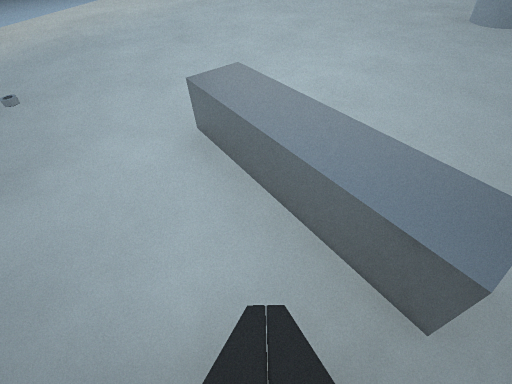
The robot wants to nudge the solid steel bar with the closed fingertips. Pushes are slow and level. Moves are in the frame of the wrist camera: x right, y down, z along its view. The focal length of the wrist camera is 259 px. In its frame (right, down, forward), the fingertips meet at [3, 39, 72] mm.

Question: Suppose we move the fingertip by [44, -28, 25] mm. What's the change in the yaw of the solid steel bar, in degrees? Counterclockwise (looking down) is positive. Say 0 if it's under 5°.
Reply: 16
